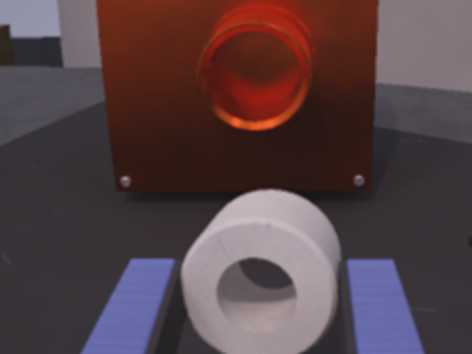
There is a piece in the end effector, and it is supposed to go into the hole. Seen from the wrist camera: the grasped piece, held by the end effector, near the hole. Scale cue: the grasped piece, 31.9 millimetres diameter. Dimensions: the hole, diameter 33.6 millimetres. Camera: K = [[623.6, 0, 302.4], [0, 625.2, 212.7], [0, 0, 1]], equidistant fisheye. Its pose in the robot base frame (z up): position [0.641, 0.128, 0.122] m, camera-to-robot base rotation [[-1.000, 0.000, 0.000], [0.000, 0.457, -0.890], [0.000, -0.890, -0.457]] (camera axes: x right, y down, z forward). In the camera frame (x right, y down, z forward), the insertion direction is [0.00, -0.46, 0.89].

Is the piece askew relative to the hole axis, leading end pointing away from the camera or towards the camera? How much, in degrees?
11 degrees away

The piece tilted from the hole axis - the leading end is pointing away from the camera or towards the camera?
Away

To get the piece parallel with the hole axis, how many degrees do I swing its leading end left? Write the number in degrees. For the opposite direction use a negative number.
+7

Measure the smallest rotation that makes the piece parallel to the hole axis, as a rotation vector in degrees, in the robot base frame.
[-12, 0, 5]

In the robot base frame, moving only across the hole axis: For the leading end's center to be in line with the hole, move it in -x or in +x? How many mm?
9.9 mm +x

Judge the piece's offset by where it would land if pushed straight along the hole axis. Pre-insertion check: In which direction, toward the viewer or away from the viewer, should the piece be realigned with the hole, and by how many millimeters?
Toward the viewer, 17.1 mm

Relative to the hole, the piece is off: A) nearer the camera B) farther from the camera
B

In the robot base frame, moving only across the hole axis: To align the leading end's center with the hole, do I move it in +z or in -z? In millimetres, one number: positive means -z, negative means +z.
-19.2

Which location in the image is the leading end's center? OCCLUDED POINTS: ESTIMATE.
[272, 257]

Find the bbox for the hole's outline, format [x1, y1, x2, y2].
[206, 31, 301, 123]

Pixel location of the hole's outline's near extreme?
[261, 32]

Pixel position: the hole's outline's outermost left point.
[206, 71]

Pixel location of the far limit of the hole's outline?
[246, 123]

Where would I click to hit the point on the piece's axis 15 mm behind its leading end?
[262, 280]

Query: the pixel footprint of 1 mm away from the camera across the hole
2.8

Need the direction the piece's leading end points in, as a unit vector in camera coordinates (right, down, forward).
[0.09, -0.26, 0.96]

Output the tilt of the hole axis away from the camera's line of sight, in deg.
15

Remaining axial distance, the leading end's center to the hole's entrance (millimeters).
87.0 mm

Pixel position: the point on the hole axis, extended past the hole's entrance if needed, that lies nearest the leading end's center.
[224, 181]

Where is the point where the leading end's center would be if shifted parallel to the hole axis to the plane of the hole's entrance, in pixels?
[282, 130]

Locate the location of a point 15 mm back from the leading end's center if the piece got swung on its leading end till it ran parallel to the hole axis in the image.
[269, 294]

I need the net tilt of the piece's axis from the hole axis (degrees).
13
